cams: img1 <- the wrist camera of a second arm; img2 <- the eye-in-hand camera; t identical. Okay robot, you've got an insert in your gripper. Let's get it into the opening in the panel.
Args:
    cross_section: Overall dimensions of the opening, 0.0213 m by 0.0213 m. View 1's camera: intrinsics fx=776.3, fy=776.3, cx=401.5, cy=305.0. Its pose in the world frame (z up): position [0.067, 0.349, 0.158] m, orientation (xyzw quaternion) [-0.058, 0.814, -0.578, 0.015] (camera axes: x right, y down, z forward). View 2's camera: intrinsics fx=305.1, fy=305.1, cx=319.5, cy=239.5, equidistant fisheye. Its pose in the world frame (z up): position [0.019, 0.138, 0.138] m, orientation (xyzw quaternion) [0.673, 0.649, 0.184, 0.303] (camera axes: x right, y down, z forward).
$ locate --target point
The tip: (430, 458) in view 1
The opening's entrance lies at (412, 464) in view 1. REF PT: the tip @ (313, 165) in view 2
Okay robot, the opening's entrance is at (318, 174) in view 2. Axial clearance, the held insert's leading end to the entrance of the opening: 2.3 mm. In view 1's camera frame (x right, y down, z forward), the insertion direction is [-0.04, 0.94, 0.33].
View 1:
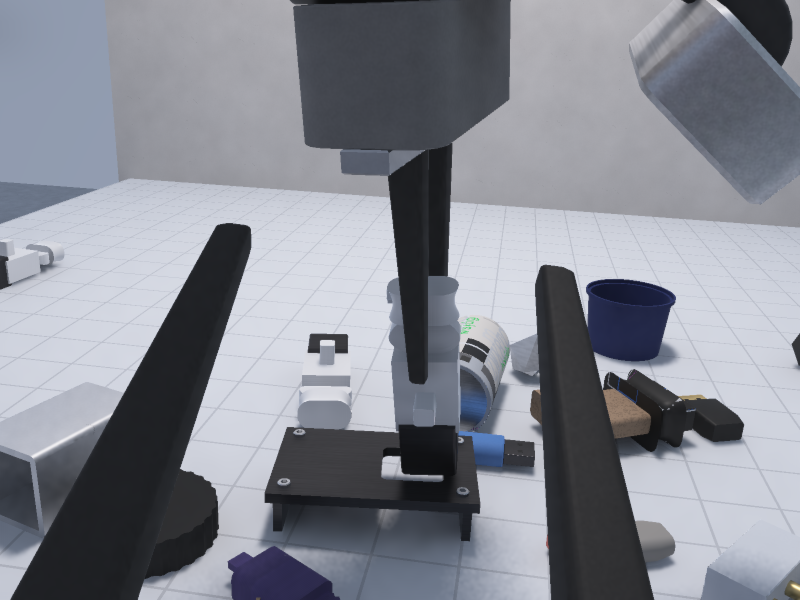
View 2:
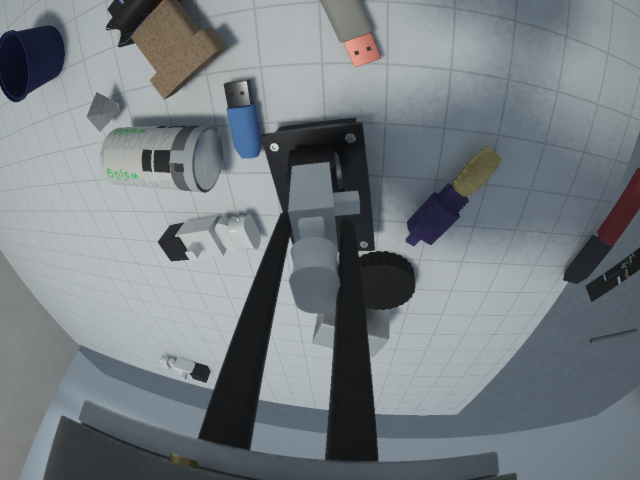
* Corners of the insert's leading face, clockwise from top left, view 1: (407, 441), (457, 442), (455, 476), (402, 474)
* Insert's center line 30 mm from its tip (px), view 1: (427, 386)
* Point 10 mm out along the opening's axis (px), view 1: (413, 438)
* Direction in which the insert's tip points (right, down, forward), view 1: [0.05, 0.88, 0.48]
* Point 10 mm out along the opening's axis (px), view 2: (314, 186)
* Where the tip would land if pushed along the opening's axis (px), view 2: (314, 163)
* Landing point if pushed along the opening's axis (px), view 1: (430, 463)
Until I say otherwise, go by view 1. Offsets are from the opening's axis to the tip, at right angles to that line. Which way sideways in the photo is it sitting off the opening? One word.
right
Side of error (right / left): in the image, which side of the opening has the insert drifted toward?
Right
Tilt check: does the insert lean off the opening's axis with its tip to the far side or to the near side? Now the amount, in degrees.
Far side, 9°
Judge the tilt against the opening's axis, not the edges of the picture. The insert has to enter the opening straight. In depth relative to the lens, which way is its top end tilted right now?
Toward the lens
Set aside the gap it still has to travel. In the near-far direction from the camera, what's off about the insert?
It's too far from the camera.
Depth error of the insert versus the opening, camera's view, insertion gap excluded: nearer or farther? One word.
farther
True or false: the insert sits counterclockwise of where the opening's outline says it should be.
False.
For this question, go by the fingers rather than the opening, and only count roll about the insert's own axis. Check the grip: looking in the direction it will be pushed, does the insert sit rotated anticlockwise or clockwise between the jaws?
It sits rotated anticlockwise between the jaws.
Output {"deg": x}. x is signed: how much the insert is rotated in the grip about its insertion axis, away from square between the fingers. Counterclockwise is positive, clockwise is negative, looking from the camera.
{"deg": 12}
